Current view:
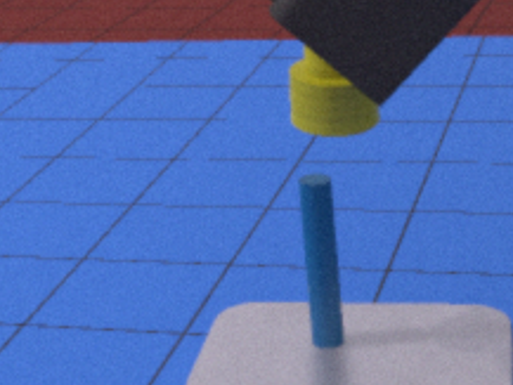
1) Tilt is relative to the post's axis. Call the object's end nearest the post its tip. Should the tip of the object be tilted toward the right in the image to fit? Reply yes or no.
yes

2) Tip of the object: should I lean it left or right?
Right.

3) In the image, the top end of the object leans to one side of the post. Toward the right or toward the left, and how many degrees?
Toward the right, 2°

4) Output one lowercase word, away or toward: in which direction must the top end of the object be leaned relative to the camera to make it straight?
away

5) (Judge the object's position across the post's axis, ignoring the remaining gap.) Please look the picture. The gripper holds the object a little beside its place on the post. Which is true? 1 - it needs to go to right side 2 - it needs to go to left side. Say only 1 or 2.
2

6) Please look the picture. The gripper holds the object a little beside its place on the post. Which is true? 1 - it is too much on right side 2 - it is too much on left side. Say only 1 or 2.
1
